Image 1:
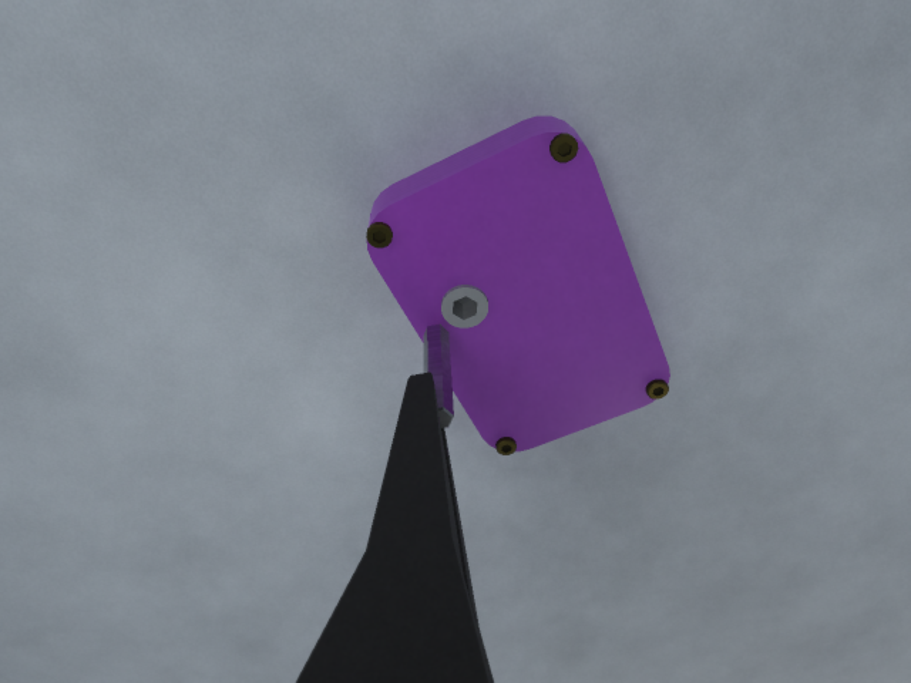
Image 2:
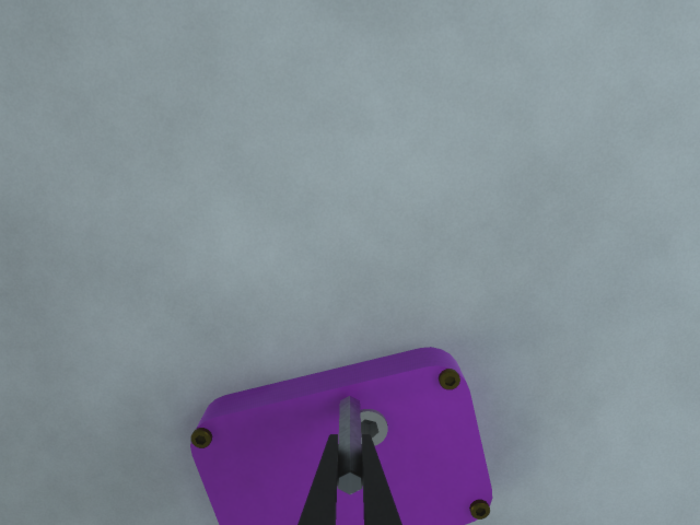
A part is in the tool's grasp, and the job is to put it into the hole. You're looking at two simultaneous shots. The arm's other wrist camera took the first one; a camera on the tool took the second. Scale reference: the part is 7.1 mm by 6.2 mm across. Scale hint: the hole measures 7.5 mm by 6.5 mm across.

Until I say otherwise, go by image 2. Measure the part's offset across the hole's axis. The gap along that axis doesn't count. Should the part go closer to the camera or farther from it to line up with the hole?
Farther
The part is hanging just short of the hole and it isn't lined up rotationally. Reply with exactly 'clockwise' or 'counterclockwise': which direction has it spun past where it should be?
clockwise
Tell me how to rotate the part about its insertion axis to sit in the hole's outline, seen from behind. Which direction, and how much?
Counterclockwise, 14.7 degrees
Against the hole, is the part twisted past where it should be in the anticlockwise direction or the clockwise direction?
clockwise
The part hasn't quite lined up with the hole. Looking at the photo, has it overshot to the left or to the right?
It has overshot to the left.
